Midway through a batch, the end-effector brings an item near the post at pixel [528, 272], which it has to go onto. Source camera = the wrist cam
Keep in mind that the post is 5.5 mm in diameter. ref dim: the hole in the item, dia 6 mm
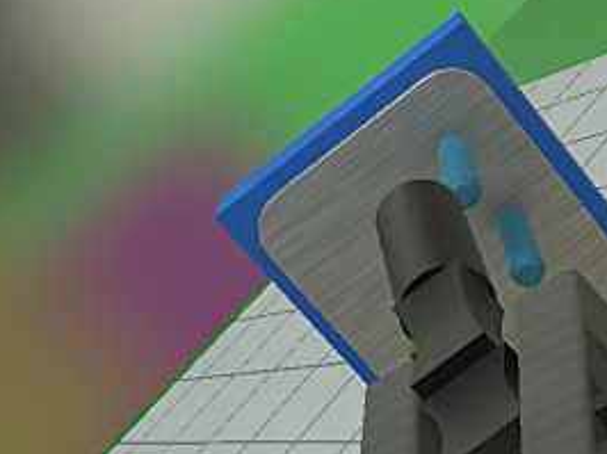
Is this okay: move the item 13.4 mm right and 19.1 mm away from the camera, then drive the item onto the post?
No. Tilt the item's tail end 4° left and 9° toward the camera, pivoting on its leading end. Then make that move, and slide it straight on.
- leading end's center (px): (419,219)
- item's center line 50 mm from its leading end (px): (487,433)
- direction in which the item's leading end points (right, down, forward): [-0.21, -0.48, 0.85]
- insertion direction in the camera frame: [-0.11, -0.36, 0.93]
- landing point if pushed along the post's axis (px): (415,170)
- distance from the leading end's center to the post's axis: 23.3 mm
